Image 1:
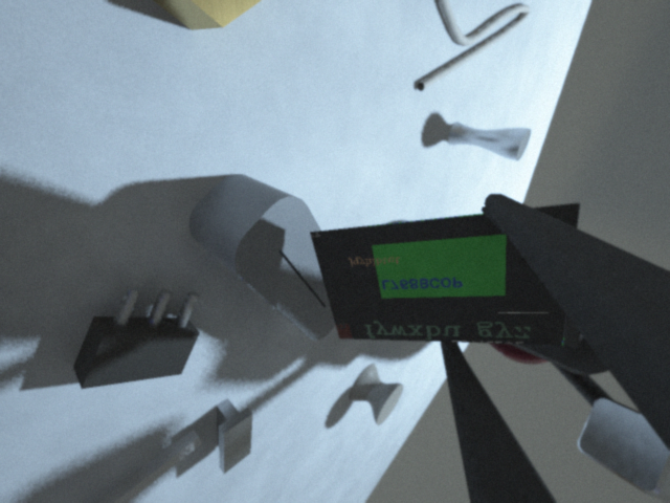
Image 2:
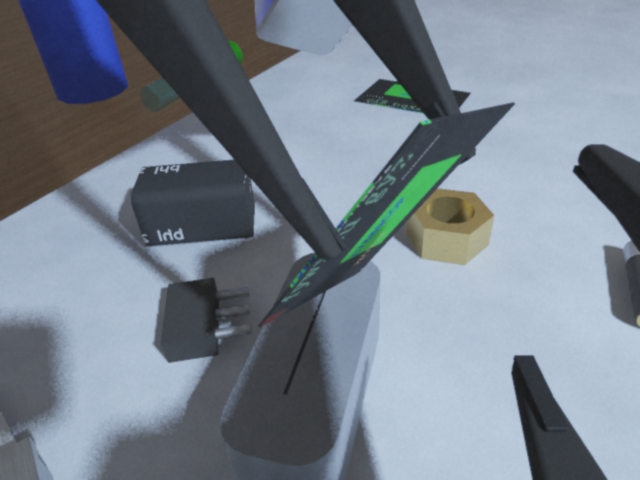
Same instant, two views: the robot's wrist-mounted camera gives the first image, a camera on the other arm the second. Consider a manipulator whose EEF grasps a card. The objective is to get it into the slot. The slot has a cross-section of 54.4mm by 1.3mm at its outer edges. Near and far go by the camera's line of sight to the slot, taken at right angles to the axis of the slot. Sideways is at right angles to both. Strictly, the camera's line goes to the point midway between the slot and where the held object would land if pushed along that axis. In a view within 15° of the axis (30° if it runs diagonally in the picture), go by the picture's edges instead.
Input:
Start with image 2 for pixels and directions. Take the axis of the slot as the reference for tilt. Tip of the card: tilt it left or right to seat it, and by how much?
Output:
Right by 30°
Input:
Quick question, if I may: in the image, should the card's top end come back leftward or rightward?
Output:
It should come back 30° leftward.
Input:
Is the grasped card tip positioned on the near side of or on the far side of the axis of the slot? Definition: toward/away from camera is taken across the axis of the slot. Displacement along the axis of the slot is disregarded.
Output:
Far side
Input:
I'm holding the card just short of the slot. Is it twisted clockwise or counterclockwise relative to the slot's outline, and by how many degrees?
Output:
Clockwise, 29 degrees.
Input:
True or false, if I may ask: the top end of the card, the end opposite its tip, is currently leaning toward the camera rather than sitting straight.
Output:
True
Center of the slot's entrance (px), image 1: [305, 282]
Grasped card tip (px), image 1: [325, 289]
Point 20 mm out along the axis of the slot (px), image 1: [337, 303]
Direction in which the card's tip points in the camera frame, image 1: [-0.93, 0.07, 0.35]
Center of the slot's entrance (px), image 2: [309, 331]
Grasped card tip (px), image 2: [313, 296]
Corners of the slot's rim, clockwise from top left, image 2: [326, 282], [329, 282], [287, 392], [283, 391]
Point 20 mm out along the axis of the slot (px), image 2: [305, 292]
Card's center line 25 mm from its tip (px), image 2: [349, 255]
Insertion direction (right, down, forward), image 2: [0.05, 0.79, 0.61]
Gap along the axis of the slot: 13.8 mm
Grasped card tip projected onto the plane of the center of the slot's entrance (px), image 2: [316, 323]
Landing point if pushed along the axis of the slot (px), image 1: [304, 275]
